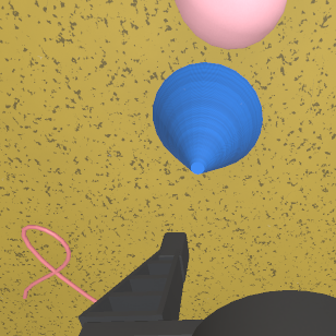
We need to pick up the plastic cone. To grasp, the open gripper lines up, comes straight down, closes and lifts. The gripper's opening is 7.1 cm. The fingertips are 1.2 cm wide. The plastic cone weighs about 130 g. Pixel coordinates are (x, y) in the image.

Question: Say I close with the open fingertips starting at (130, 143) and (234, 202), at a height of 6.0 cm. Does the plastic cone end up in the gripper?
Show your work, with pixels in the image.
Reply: Way in: clear.
The fingers overlap it by 0.3 cm from their tips.
They meet a corner or a slope.
That's too steep for friction to hold.
Answer: No
